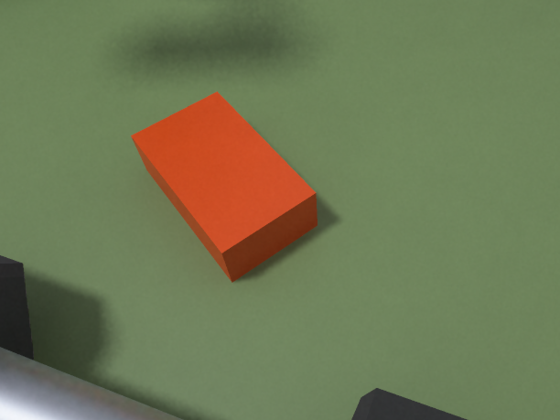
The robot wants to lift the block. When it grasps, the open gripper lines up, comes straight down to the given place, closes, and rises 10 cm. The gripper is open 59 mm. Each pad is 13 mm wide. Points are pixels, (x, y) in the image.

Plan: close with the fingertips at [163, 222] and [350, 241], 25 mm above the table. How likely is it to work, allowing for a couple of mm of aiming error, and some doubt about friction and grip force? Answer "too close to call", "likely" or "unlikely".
unlikely
